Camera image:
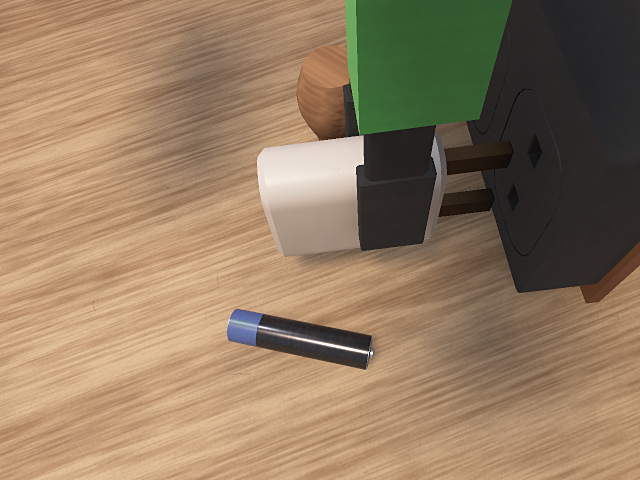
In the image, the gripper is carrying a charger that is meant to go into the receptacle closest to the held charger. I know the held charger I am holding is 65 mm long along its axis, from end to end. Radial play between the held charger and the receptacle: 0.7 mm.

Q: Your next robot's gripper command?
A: It's lined up and straight, so guide it straight in.

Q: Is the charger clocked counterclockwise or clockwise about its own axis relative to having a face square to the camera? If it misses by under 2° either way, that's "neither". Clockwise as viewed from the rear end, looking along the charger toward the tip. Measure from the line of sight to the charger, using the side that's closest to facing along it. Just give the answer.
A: counterclockwise
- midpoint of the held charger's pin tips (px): (500, 178)
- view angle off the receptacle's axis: 69°
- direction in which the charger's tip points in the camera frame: [0.99, -0.12, -0.02]
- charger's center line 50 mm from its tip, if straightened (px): (320, 200)
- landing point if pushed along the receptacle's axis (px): (521, 175)
